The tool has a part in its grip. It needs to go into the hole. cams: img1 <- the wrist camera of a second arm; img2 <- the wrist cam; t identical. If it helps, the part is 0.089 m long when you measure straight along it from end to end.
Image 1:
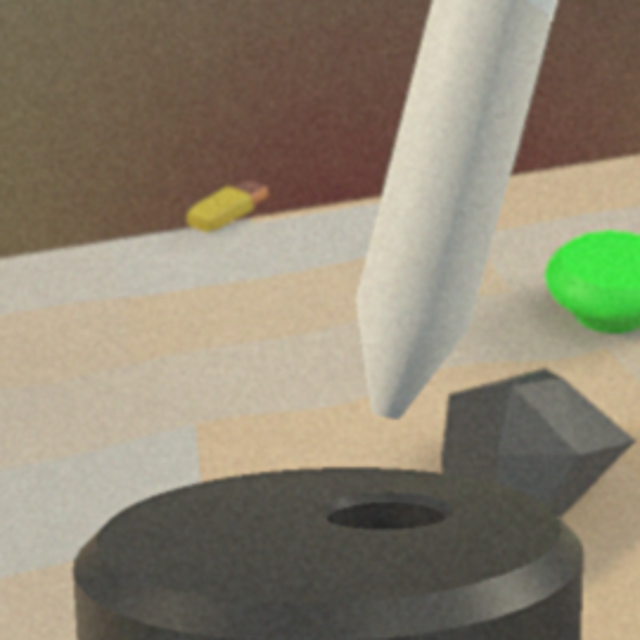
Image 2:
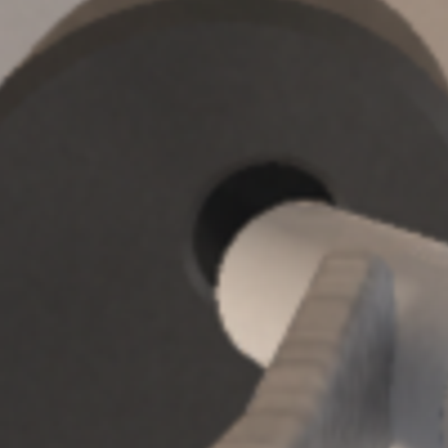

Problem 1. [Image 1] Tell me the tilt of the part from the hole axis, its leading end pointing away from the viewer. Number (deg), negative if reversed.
-4
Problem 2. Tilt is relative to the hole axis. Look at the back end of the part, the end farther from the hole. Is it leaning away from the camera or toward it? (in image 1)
Away
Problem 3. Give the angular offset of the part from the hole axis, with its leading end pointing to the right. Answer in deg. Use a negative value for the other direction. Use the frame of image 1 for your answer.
-15
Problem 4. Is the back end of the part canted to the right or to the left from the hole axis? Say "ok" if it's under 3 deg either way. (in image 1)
right
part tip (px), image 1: [385, 415]
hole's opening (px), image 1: [386, 509]
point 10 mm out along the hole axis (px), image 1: [385, 421]
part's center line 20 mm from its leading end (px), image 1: [432, 236]
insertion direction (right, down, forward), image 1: [0.00, 0.99, 0.17]
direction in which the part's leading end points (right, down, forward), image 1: [-0.26, 0.96, 0.08]
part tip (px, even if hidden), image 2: [265, 267]
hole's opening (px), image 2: [267, 237]
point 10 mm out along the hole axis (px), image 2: [265, 266]
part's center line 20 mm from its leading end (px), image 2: [327, 298]
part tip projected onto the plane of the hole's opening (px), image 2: [267, 237]
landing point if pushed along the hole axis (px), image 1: [386, 509]
